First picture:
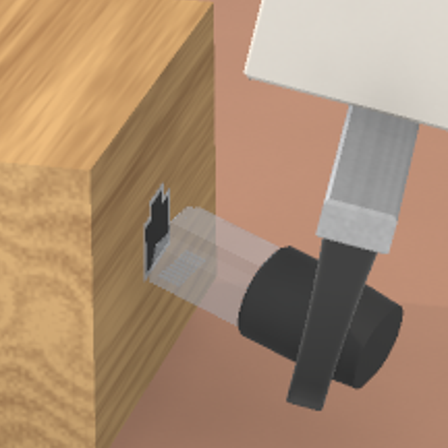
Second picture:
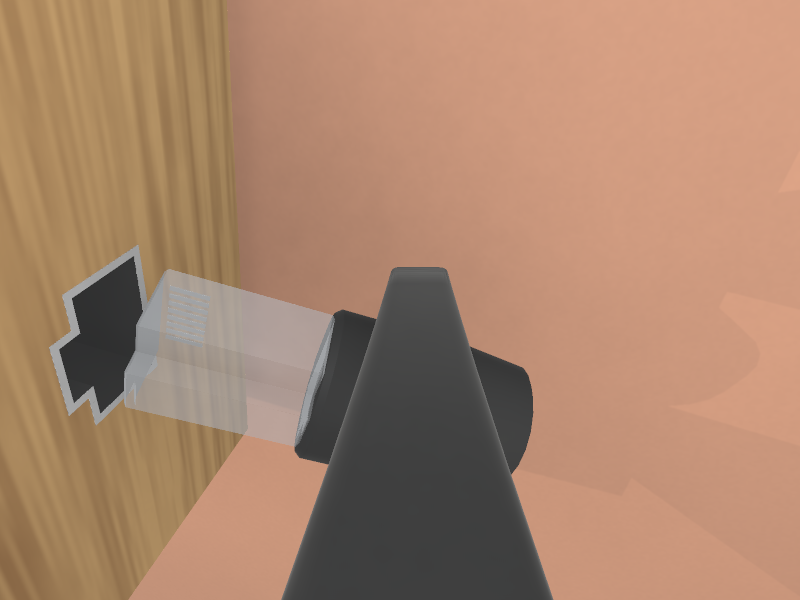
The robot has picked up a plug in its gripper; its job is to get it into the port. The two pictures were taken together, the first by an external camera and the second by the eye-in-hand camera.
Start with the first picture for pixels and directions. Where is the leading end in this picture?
(172, 243)
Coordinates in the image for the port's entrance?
(157, 234)
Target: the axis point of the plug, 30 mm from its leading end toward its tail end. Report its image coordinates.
(355, 335)
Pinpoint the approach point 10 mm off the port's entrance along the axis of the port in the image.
(225, 240)
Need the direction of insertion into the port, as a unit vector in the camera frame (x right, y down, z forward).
[-0.97, -0.07, 0.23]
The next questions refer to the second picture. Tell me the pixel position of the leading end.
(148, 338)
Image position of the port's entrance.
(116, 335)
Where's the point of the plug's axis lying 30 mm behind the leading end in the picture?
(463, 419)
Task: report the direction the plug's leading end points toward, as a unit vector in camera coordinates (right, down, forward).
[-0.94, -0.28, -0.19]
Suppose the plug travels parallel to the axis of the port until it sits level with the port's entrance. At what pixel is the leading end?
(124, 332)
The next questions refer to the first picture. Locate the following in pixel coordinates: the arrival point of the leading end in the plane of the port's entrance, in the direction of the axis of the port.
(156, 241)
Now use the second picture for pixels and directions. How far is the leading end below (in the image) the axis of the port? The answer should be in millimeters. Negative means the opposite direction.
-0.5
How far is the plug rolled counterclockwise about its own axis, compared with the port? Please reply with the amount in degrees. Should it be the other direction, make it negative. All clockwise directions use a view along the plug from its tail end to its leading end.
10
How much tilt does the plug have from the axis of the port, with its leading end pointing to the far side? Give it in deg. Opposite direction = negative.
-21
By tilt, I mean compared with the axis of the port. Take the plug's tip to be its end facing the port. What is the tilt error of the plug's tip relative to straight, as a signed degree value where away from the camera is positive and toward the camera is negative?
-21°
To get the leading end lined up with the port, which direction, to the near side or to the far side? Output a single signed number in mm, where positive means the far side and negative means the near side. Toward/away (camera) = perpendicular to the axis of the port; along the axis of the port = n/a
-0.9
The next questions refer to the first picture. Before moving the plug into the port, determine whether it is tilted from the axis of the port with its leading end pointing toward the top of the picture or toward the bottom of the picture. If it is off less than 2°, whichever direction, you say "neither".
up
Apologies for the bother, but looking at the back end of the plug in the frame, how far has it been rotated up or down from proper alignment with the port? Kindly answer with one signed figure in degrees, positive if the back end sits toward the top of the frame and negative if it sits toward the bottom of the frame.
-20°
